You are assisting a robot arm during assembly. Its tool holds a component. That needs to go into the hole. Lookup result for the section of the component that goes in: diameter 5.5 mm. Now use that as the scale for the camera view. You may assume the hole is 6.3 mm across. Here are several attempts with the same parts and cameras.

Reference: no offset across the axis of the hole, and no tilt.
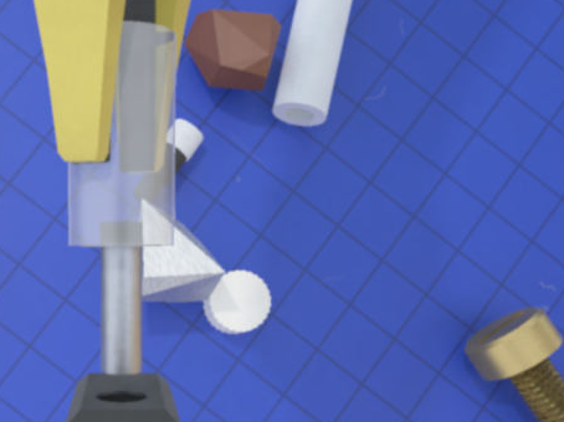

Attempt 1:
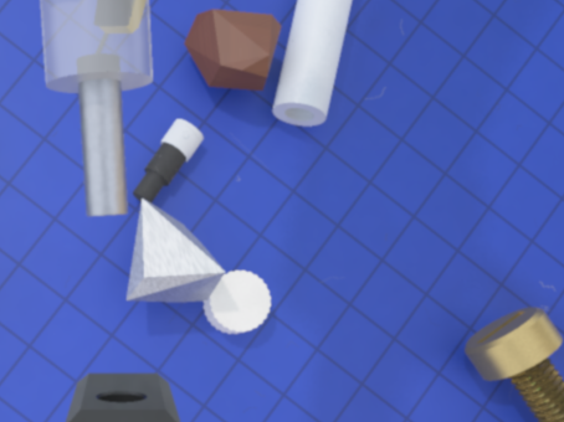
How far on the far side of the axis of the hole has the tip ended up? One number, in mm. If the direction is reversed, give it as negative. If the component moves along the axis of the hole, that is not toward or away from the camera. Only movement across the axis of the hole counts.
1

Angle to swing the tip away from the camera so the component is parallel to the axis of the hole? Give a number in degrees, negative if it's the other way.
0

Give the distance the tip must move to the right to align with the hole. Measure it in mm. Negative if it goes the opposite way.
2

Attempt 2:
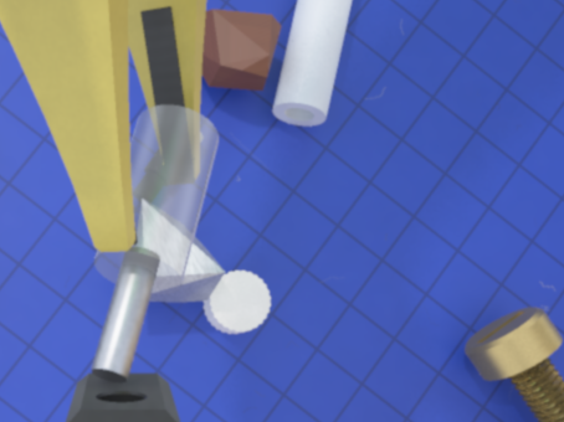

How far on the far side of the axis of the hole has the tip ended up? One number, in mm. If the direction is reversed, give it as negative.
7

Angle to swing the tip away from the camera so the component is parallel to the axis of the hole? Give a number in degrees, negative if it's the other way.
28

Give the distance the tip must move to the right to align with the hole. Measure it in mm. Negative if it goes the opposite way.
2

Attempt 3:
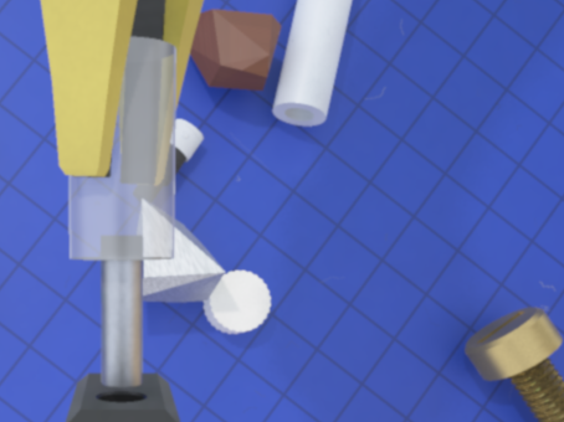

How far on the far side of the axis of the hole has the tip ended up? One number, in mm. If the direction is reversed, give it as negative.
0

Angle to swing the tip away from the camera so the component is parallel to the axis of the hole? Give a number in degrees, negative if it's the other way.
0

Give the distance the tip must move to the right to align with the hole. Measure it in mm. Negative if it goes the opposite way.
0

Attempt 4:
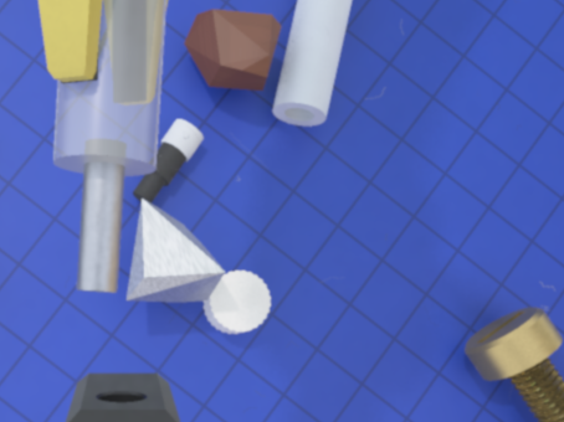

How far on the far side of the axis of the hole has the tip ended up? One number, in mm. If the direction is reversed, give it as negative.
2

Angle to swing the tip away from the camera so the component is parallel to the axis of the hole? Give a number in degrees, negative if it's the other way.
6

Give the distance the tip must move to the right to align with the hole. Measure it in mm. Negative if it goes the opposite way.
3

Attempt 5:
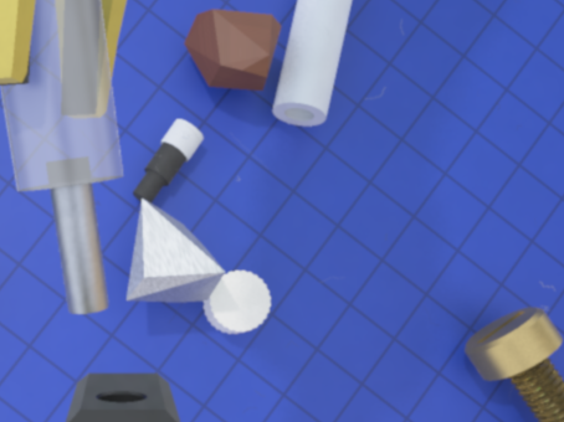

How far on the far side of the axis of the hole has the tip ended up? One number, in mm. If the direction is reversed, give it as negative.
2

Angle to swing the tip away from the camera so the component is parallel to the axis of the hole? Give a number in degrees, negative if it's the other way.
-7

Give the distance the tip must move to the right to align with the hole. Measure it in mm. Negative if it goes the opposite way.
4
